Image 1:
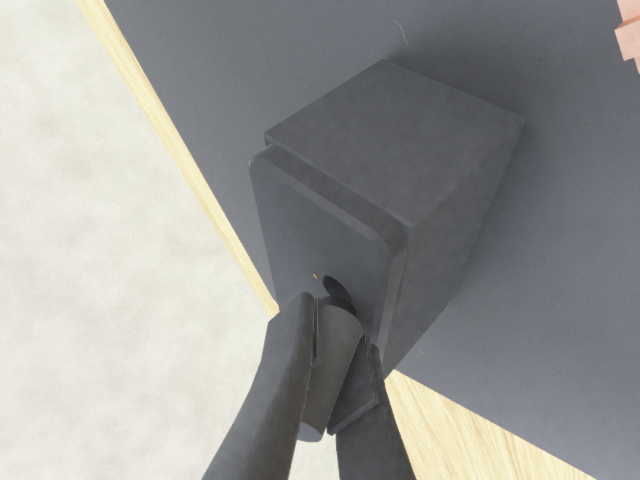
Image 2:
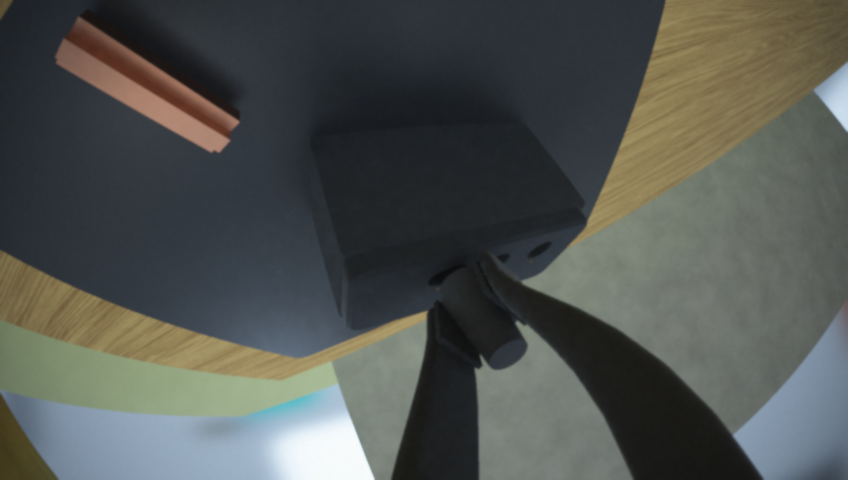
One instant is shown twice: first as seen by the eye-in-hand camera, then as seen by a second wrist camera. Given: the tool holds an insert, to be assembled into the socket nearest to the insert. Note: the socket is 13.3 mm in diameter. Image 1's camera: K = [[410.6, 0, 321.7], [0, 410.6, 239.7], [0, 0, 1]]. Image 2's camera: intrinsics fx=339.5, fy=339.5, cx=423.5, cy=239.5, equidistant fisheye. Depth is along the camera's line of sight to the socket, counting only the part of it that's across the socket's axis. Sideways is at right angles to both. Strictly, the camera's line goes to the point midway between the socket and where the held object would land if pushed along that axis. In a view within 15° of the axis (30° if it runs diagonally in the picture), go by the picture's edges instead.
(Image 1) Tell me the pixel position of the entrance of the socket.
[337, 291]
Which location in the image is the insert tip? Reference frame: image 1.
[337, 308]
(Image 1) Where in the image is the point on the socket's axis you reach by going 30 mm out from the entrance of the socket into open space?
[268, 357]
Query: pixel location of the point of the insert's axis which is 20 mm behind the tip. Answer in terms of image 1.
[319, 362]
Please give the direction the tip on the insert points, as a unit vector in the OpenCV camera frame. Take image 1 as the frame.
[0.28, -0.67, 0.69]
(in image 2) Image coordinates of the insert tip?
[457, 278]
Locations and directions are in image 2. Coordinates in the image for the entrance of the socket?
[443, 277]
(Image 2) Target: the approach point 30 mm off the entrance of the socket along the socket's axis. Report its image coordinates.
[476, 348]
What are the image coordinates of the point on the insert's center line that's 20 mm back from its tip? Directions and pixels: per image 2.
[480, 312]
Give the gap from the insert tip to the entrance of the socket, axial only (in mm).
3
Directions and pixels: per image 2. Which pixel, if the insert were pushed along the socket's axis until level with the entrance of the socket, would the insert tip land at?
[453, 271]
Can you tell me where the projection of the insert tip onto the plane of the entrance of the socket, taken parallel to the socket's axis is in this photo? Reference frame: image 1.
[343, 302]
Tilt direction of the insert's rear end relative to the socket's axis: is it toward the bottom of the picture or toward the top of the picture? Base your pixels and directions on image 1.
Down
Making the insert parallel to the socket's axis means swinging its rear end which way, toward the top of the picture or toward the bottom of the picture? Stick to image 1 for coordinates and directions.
Up
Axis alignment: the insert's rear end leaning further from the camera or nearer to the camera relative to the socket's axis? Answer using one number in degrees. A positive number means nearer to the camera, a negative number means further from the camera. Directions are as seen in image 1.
17
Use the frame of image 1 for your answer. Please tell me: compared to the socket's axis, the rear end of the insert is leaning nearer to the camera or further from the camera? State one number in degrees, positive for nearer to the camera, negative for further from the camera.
17
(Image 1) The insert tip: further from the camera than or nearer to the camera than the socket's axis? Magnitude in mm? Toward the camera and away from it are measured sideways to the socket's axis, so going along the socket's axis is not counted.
2 mm further
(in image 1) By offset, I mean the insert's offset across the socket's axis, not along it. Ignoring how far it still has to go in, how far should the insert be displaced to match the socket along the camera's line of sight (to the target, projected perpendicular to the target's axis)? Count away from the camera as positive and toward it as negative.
-2 mm
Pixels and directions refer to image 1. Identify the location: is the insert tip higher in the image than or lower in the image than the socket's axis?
Lower
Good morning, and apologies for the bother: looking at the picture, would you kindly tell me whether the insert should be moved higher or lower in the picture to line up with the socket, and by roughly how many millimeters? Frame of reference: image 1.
Higher, by 4 mm
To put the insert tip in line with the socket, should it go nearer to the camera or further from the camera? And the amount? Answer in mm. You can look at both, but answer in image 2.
1 mm further
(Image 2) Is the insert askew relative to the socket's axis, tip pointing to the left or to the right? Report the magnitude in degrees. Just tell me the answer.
5° left
